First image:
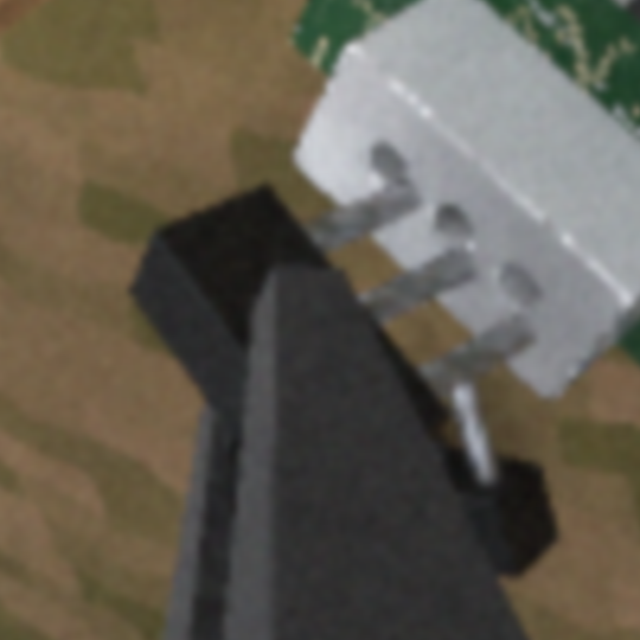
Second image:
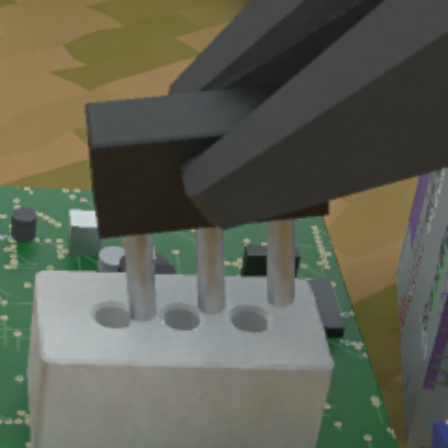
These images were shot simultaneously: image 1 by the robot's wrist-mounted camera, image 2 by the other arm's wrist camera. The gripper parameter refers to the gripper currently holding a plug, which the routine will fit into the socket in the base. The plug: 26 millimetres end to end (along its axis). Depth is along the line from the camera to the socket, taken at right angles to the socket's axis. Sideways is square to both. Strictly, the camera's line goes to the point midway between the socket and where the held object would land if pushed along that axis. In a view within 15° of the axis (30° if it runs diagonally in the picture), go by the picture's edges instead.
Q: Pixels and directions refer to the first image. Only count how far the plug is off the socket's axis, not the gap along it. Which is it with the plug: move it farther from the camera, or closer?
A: Move it farther from the camera, 0.7 mm.
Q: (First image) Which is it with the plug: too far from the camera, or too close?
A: Too close to the camera, 0.7 mm.
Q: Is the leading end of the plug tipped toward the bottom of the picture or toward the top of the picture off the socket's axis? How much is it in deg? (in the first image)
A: 9° down
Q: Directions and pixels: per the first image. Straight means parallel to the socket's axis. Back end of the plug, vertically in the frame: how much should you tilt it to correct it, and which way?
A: 9°, down
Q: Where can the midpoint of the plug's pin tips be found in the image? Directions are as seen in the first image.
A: (465, 262)
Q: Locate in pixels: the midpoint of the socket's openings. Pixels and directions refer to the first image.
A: (450, 227)
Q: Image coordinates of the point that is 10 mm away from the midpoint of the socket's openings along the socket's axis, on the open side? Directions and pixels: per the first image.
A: (376, 283)
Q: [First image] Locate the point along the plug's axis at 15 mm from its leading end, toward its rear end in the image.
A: (332, 329)
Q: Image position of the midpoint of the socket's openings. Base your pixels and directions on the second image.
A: (181, 316)
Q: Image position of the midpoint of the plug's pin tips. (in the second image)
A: (211, 306)
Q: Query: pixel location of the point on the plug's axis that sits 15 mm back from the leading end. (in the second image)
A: (208, 198)
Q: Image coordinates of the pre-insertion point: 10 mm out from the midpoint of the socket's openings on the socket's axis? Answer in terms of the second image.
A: (192, 245)
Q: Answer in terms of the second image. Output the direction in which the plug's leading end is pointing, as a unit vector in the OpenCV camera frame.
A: [0.06, 0.80, 0.60]
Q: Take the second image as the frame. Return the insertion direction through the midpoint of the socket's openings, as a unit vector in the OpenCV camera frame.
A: [-0.10, 0.80, 0.59]
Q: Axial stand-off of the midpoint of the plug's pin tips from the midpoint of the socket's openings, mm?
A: 1.7 mm
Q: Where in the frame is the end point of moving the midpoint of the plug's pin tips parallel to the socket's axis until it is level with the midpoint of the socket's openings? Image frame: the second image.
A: (210, 317)
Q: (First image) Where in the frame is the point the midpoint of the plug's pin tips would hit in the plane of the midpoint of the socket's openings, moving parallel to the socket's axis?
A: (476, 253)
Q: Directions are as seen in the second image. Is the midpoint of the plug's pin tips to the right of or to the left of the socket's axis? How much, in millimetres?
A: 3.2 mm right
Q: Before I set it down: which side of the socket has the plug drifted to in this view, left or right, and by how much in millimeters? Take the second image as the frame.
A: Right, 3.2 millimeters
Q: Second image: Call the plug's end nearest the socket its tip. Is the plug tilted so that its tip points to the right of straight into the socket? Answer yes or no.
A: yes
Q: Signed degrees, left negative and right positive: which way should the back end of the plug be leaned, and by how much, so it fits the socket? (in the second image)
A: +9°
